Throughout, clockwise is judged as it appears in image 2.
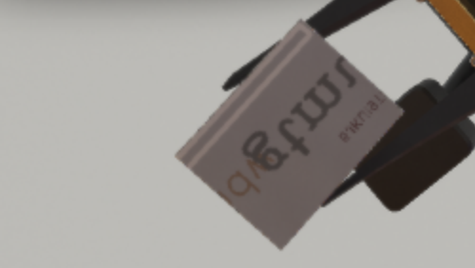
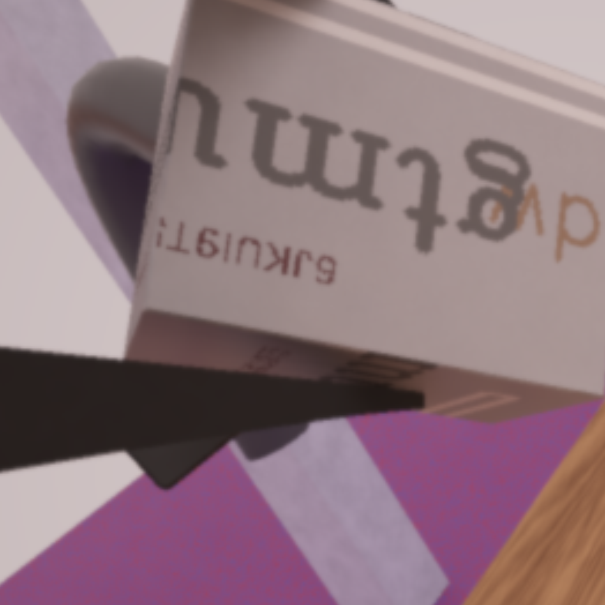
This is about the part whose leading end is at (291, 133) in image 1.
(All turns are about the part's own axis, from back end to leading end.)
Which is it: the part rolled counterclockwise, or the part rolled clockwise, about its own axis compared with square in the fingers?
clockwise
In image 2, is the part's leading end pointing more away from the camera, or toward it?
away
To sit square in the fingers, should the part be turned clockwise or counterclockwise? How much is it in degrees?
counterclockwise, 8°
